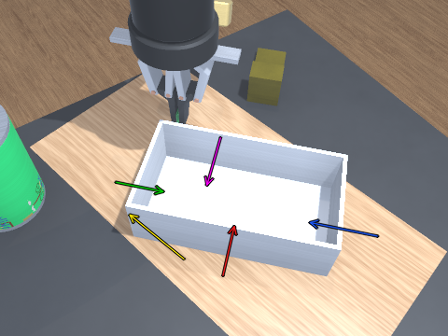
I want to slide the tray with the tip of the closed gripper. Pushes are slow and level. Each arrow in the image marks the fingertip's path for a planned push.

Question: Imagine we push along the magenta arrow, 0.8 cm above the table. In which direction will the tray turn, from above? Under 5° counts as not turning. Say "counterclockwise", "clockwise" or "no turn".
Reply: counterclockwise
